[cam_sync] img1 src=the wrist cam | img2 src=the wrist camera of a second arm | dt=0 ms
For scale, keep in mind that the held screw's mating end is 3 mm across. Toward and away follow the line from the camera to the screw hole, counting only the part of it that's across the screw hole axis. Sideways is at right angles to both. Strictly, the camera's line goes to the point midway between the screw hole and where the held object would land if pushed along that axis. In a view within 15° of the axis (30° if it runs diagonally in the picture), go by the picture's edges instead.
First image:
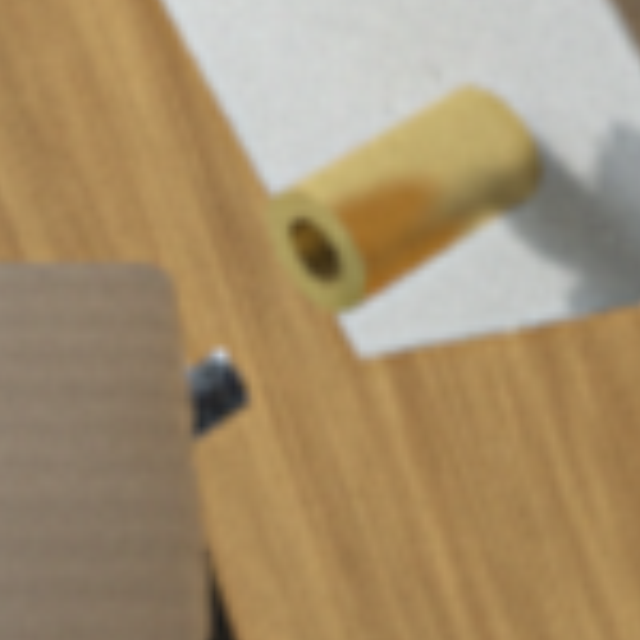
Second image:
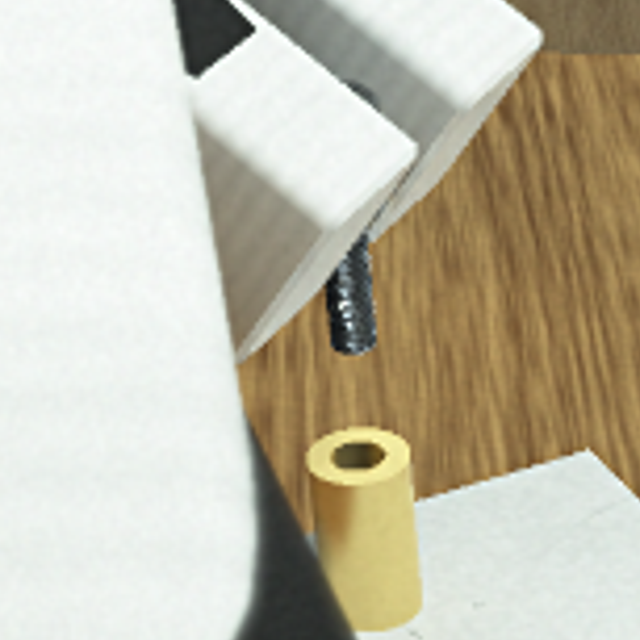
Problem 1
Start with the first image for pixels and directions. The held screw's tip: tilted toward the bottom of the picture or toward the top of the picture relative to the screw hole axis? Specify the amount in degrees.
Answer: 0°

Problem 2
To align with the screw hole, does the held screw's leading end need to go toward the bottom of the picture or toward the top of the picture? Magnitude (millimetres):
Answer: Up, 2.9 mm

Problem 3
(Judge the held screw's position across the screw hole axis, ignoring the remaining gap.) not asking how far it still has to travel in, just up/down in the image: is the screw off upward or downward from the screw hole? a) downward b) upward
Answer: a

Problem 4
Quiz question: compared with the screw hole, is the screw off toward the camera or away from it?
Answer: Away from it

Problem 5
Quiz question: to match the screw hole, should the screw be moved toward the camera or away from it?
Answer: Toward it
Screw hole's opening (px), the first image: (314, 251)
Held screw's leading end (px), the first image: (230, 380)
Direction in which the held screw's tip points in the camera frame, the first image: [0.82, -0.41, 0.40]
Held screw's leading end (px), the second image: (354, 344)
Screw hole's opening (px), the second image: (358, 456)
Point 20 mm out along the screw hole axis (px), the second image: (329, 178)
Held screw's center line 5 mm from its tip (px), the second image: (347, 276)
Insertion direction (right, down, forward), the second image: [0.19, 0.86, 0.47]
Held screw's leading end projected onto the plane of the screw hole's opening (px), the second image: (362, 424)
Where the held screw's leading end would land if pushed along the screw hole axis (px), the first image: (329, 317)
